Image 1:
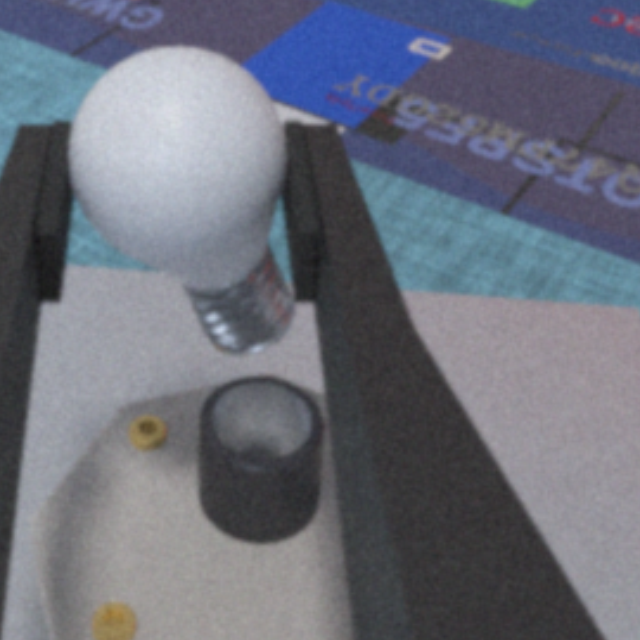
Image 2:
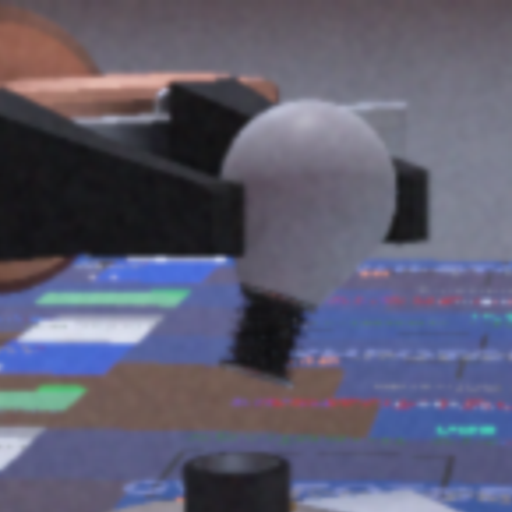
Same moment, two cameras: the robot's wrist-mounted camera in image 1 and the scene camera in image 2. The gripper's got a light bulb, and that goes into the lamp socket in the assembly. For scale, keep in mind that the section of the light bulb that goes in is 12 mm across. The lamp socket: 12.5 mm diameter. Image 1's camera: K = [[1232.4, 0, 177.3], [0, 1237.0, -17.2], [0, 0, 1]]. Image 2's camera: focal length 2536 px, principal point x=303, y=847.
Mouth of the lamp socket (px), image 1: x=261, y=419
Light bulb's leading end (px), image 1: x=251, y=322
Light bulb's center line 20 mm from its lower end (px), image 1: x=197, y=200
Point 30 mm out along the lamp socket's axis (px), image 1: x=269, y=227
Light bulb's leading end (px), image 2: x=255, y=377
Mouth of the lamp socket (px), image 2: x=236, y=462
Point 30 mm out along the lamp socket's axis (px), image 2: x=234, y=253
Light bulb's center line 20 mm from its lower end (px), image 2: x=294, y=240
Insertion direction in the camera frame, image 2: [0.00, 0.94, 0.35]
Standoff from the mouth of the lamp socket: 12.8 mm
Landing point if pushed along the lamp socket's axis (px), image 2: x=256, y=465
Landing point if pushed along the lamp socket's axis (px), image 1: x=249, y=399

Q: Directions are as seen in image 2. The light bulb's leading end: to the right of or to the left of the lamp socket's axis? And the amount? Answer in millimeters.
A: 2.9 mm right

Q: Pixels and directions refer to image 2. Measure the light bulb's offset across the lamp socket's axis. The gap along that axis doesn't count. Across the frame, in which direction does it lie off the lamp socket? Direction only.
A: right

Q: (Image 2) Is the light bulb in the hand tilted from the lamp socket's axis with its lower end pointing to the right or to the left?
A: Left

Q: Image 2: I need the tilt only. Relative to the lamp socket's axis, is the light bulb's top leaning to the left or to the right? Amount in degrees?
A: 16.8° right

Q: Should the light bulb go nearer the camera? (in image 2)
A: No

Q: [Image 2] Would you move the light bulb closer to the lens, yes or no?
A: No

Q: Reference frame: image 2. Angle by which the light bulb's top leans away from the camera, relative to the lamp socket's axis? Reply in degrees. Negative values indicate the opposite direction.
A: 11.2

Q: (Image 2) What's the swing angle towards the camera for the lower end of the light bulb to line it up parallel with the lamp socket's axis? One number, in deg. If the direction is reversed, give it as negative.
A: -11.2
